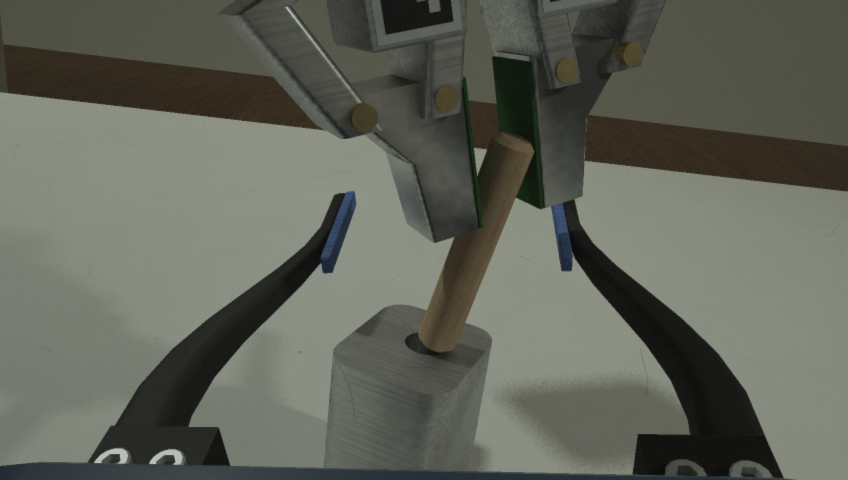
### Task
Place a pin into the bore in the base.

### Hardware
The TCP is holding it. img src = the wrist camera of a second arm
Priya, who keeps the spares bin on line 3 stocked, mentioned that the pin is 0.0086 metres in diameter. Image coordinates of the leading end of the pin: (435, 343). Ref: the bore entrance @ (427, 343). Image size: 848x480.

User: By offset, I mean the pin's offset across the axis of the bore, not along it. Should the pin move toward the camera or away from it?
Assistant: away
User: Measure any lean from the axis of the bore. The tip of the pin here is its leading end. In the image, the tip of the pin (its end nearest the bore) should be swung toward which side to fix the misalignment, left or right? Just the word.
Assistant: right
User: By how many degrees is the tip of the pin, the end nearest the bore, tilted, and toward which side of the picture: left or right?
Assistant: 11° to the left
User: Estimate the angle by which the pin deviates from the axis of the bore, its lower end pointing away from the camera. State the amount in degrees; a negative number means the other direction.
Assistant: 2
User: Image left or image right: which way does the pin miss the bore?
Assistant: Image right
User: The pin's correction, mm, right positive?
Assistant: -1.8 mm
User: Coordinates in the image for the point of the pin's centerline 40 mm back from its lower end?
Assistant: (499, 178)
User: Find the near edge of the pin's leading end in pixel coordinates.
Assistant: (434, 351)
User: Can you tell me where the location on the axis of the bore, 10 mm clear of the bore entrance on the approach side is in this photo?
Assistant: (432, 303)
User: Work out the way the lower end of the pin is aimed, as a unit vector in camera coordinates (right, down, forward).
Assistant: [-0.31, 0.87, 0.39]
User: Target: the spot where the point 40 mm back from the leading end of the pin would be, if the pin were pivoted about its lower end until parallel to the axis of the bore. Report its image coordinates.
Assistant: (460, 167)
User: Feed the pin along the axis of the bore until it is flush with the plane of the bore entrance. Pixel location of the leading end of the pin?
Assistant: (434, 346)
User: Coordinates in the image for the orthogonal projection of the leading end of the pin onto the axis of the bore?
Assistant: (427, 340)
